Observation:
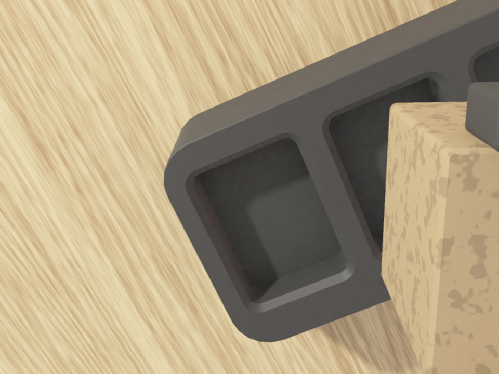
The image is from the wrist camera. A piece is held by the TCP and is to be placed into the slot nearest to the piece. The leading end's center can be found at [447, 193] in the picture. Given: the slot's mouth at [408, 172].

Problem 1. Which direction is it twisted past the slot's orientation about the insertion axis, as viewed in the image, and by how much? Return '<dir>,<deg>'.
clockwise,22.7
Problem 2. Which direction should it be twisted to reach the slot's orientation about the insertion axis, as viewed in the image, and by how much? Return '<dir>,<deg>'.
counterclockwise,22.7
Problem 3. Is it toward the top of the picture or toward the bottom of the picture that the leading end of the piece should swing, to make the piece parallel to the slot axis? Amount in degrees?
1.7 deg up
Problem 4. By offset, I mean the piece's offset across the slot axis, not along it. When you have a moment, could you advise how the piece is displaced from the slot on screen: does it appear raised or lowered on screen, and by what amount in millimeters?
Raised, 6 mm
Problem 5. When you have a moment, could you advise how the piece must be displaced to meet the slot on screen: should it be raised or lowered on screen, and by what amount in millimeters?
Lowered, 6 mm
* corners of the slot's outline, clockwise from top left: [325, 122], [437, 74], [486, 219], [381, 260]
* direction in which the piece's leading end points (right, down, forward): [0.02, -0.30, 0.95]
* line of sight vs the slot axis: 23.0 deg
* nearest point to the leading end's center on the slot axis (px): [444, 216]
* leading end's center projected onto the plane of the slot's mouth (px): [410, 153]
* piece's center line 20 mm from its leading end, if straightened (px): [478, 227]
